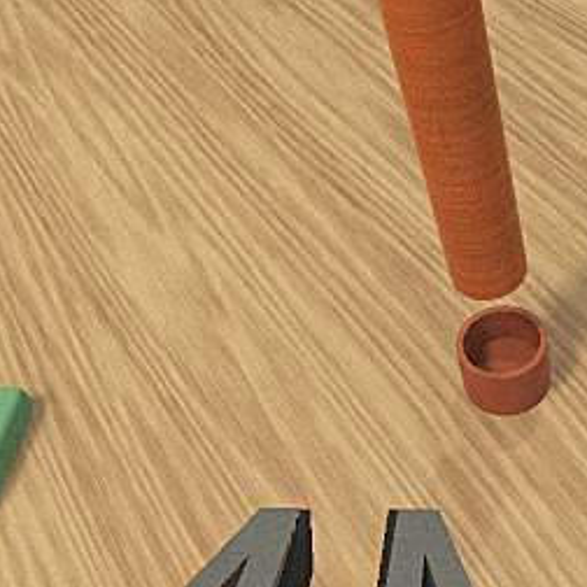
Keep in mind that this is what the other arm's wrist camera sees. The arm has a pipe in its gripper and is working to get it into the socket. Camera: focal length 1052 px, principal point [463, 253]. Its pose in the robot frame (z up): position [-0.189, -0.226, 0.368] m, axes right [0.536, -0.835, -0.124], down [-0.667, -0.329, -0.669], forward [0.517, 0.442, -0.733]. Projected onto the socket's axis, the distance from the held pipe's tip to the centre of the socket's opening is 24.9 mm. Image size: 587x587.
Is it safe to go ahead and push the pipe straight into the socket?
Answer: No. Tilt the pipe's upper end 2° right, pivoting on its tip. Then guide it straight in.

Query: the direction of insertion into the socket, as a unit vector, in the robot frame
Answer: [0.00, 0.00, -1.00]

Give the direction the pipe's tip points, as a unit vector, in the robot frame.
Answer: [0.04, -0.02, -1.00]
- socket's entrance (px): [501, 341]
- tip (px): [488, 269]
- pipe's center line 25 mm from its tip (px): [470, 187]
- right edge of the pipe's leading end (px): [527, 262]
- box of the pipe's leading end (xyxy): [449, 240, 527, 300]
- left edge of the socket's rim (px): [462, 347]
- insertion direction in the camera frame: [0.12, 0.67, 0.73]
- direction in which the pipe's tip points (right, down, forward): [0.16, 0.65, 0.74]
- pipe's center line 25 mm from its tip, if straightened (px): [474, 184]
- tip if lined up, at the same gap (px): [489, 269]
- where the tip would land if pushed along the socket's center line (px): [500, 341]
